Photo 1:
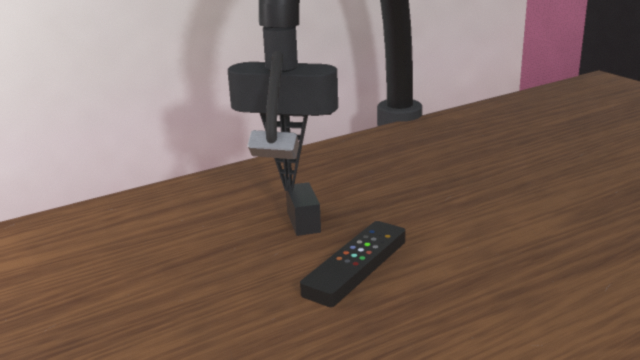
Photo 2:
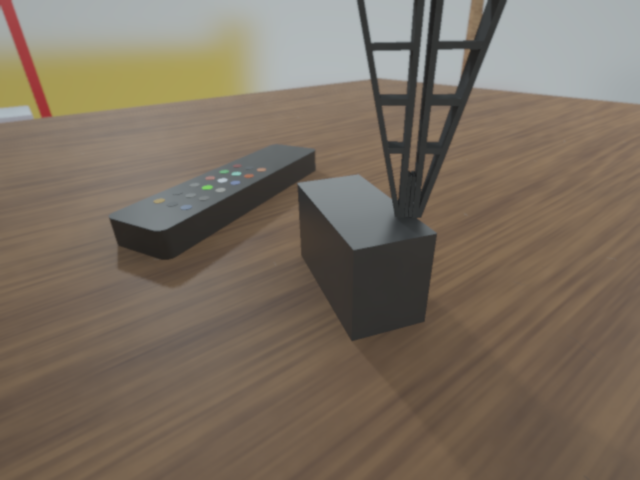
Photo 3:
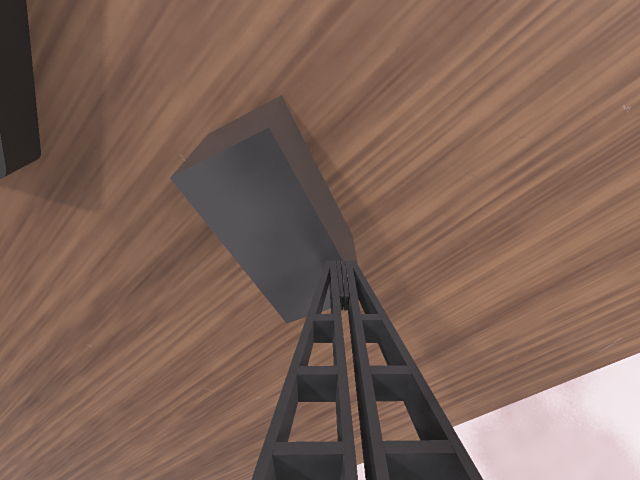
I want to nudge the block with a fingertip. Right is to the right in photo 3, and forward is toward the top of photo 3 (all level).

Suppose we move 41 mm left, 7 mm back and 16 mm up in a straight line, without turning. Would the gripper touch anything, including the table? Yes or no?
No
